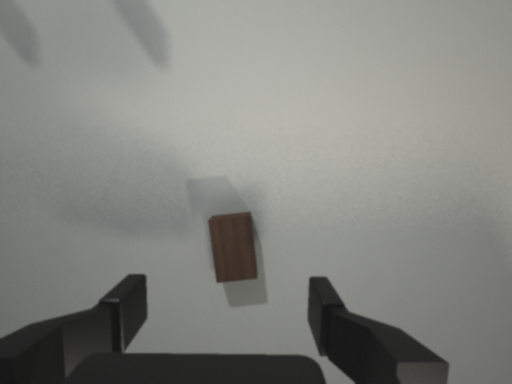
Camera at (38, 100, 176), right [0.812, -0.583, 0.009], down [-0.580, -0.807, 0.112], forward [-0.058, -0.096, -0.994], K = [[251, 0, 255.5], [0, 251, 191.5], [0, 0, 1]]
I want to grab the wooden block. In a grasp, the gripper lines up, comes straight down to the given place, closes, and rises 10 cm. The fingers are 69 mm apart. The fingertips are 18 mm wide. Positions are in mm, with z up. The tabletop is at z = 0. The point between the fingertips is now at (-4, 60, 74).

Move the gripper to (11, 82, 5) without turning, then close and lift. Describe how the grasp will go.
It's held firmly, and lifts cleanly.

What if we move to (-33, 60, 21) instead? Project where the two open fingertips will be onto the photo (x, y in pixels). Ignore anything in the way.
(147, 278) and (254, 279)

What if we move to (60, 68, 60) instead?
(257, 190) and (404, 193)

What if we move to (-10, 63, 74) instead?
(131, 298) and (291, 300)

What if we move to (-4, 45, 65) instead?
(174, 310) and (321, 312)

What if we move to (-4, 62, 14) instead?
(182, 246) and (286, 247)

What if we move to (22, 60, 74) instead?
(195, 262) and (358, 264)

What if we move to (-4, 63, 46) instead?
(165, 264) and (293, 266)

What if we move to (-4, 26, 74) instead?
(195, 355) and (351, 357)
